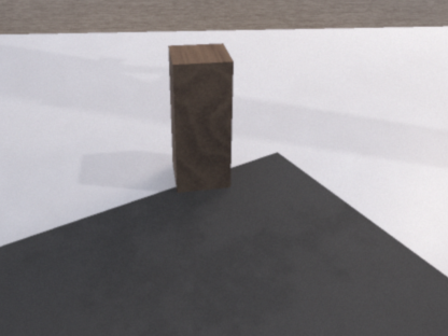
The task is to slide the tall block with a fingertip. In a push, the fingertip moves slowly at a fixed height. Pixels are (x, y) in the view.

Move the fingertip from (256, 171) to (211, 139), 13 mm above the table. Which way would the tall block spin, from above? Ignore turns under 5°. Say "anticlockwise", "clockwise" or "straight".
anticlockwise
